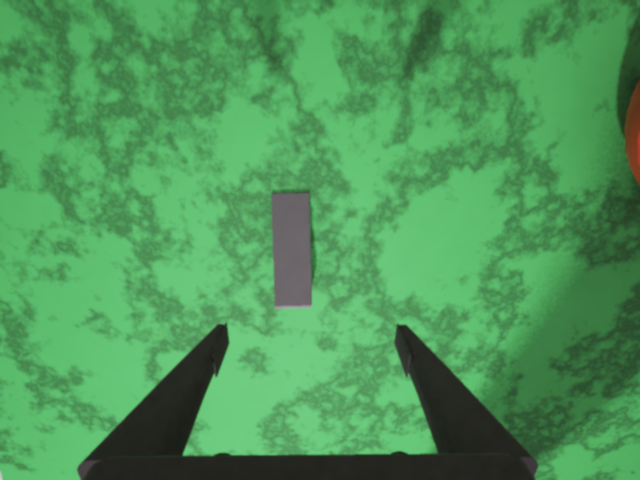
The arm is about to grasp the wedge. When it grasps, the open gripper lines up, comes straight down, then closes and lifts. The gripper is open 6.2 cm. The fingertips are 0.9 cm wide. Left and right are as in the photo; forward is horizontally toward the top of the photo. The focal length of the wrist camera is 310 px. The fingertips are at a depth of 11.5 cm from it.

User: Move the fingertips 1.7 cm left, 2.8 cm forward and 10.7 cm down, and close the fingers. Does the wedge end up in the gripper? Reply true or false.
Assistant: false

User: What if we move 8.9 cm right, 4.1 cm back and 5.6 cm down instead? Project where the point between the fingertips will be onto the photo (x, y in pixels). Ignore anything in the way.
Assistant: [463, 324]

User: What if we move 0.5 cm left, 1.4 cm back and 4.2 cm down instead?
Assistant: [303, 302]

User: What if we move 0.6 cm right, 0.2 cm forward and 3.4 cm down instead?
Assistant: [324, 282]

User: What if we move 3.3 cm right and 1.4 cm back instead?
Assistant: [397, 360]

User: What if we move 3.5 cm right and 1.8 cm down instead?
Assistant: [393, 304]

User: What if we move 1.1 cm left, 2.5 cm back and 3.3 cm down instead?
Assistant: [290, 329]

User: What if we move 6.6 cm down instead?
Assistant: [313, 256]
